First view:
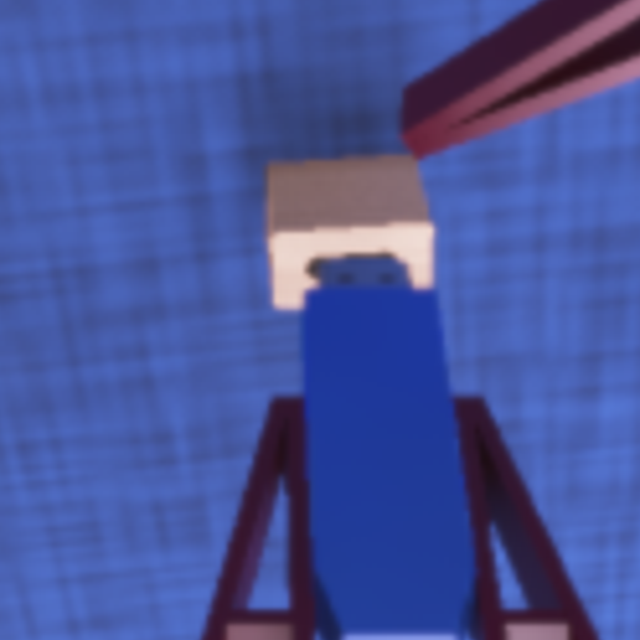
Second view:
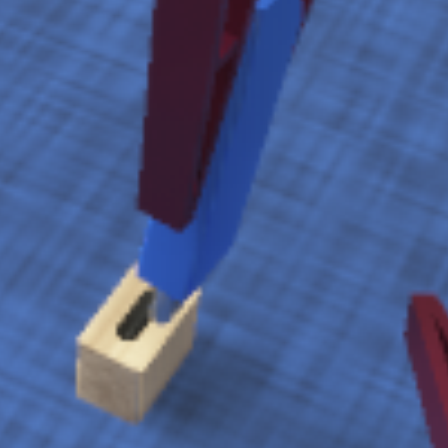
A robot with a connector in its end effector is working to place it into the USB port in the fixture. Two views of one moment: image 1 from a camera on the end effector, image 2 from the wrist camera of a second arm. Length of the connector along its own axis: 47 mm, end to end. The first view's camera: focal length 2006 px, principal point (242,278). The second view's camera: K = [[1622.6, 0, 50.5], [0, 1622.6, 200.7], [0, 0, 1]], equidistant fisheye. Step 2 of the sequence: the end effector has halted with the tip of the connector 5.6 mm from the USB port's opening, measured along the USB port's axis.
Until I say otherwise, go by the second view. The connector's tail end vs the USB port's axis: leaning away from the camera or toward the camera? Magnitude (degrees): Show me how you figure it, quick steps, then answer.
If it were straight, the connector would be seen about 40° from end-on
It's seen about 41° from end-on
Its tail end leans 41 - 40 = 1° away from the camera, so its tip points toward the camera
Answer: Away, 1°

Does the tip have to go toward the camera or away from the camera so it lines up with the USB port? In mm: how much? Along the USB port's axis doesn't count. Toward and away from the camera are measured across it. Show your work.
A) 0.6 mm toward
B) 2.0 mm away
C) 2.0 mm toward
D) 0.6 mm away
The second view: tip at (173,301), USB port at (140,314)
The first view: tip at (363,269), USB port at (352,266)
Let g be the gap along the axis, d the offset away from the second view's camera, and s the offset to the right in the second view
s ≈ 3.6 mm
In the second view it looks 1.9 mm out along the axis: 0.63 g + 0.78 d - 0.01 s = 1.9
In the first view it looks 0.9 mm across the axis (right is positive): -0.96 d - 0.29 s = 0.9
Solving: g = 5.6 mm, d = -2.0 mm
Answer: B

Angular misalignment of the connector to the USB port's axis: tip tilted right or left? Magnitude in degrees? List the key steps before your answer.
Tip at (173,301)
30 mm back along its center line: (226,112)
If it were straight, that would be at (195,112)
The difference has a component of 30.1 px right
At about 9.94 px/mm, that's 30.1 / 9.94 = 3.0 mm
Its tail end leans asin(3.0 / 30) = 6° that way, so its tip points left
Answer: Left, 6°
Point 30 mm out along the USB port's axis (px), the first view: (391,501)
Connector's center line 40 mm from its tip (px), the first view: (392,584)
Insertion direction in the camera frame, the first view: [-0.06, -0.63, 0.77]
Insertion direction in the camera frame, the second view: [-0.02, 0.68, 0.73]
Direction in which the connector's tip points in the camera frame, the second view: [-0.12, 0.68, 0.73]
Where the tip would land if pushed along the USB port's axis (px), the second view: (169,332)
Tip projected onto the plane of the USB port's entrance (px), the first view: (356,230)
